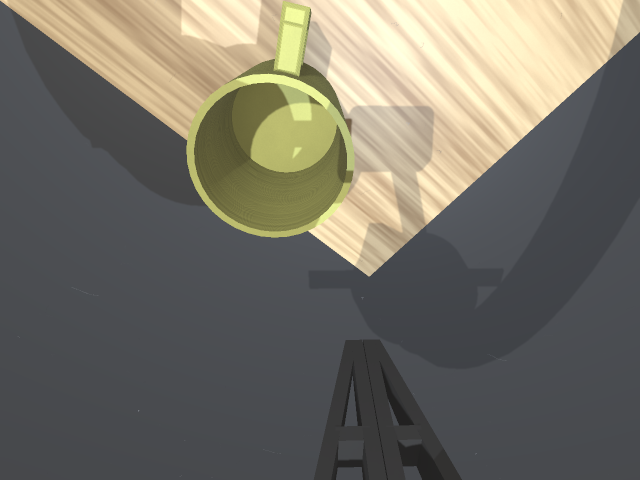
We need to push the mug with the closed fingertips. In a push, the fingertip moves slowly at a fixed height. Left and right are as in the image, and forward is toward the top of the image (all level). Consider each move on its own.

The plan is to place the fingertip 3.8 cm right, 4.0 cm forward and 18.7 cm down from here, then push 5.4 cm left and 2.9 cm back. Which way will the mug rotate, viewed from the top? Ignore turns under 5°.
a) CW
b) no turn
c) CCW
a

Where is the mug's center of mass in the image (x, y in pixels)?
(281, 125)

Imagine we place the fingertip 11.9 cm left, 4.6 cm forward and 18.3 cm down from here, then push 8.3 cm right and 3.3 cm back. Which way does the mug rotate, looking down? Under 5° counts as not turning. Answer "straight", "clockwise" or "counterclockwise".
counterclockwise

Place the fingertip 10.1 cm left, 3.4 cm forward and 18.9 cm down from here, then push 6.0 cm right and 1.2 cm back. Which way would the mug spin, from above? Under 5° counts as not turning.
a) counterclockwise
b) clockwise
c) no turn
a

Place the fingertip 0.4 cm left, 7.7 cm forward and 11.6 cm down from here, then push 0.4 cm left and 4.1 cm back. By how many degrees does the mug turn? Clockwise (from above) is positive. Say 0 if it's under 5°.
17

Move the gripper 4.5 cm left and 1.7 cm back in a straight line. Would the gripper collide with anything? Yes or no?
No

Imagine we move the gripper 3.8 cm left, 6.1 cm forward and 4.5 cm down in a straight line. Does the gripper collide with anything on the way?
No
